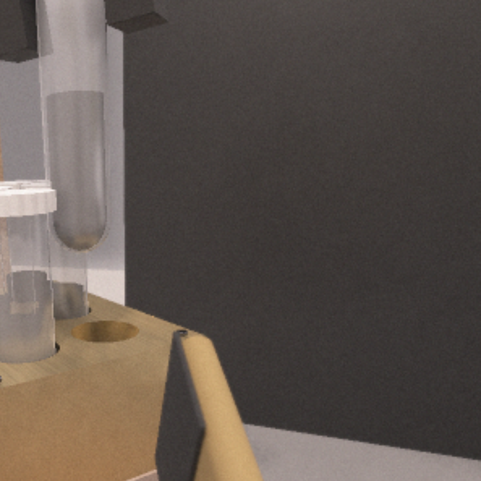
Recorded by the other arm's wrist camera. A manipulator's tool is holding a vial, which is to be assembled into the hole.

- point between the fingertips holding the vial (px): [78, 41]

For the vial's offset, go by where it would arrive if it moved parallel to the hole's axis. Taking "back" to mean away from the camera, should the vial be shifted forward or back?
forward
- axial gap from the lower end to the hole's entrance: 27.8 mm
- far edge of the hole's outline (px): [103, 320]
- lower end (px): [81, 252]

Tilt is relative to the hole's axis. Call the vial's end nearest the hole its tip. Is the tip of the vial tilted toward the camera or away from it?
toward

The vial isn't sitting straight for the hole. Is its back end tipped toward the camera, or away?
Away
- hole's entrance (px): [104, 330]

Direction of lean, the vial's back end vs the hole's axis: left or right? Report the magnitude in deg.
0 deg

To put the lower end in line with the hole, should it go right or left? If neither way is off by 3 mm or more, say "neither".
right

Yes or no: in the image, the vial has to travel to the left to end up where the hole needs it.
No
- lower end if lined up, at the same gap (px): [102, 253]
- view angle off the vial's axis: 84 deg
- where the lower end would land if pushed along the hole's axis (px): [83, 328]
